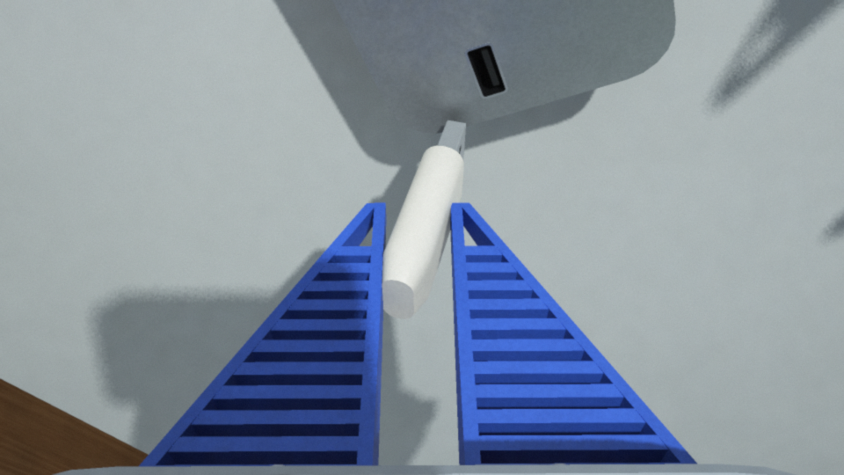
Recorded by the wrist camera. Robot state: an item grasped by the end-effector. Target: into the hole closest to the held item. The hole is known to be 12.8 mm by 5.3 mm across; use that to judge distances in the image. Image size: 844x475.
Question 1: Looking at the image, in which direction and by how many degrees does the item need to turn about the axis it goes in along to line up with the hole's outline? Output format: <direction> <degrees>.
counterclockwise 21
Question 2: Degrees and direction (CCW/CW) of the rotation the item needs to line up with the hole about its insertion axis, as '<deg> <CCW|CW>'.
21 CCW
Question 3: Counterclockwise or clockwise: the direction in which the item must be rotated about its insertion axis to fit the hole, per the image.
counterclockwise
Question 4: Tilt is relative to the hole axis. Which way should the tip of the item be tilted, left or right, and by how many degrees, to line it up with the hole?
Left, 15 degrees
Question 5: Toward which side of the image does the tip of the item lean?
Right
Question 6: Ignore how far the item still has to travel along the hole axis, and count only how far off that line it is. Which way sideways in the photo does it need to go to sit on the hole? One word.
right
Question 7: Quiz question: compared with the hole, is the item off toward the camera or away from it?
Away from it
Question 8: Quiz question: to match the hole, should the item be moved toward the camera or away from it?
Toward it
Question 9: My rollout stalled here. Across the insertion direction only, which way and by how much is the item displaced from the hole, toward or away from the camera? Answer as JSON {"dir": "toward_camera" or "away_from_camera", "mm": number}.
{"dir": "away_from_camera", "mm": 16}
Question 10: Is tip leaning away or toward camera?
away
